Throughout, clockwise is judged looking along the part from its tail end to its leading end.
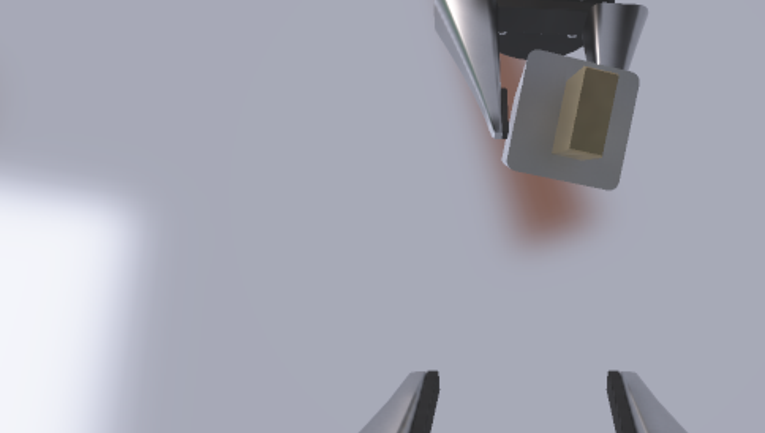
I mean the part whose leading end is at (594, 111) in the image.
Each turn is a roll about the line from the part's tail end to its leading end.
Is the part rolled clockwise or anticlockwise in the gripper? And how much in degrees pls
11 degrees anticlockwise

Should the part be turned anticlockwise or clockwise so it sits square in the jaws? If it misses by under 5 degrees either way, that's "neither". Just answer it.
clockwise
